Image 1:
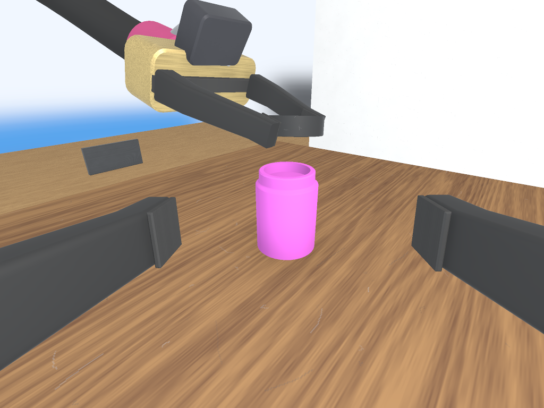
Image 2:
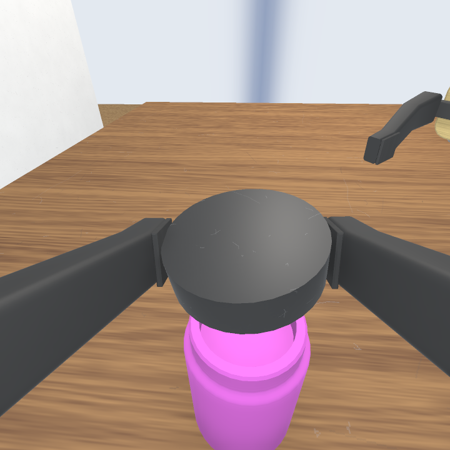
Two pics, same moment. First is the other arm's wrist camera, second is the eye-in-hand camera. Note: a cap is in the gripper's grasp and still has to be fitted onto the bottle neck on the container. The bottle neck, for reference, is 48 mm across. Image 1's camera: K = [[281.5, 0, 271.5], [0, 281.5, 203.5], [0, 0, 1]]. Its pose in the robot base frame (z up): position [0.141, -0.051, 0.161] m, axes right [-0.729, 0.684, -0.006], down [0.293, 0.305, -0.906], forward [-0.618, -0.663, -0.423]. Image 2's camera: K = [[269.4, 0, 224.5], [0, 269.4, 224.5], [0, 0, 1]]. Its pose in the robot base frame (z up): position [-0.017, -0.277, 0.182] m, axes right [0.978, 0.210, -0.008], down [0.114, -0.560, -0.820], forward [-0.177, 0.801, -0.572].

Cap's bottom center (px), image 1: (289, 134)
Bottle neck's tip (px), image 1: (286, 169)
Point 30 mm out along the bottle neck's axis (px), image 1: (287, 133)
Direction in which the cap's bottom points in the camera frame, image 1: [-0.02, 0.96, 0.29]
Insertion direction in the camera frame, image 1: [0.01, 0.91, 0.42]
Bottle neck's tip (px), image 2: (247, 318)
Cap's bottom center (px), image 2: (246, 264)
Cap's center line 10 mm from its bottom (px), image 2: (244, 243)
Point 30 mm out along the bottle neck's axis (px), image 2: (250, 264)
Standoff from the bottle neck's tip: 28.9 mm
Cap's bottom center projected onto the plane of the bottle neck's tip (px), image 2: (244, 315)
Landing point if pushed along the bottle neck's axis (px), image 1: (289, 169)

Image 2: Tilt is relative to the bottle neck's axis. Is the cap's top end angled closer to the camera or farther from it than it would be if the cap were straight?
It's angled closer to the camera.

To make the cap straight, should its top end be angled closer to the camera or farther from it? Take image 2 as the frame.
It should be angled farther from the camera.

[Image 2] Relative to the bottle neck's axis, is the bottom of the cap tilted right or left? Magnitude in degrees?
7 deg right

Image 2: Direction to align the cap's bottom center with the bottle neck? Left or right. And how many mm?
1.4 mm right

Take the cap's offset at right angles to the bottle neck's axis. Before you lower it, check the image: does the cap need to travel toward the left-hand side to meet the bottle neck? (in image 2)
No
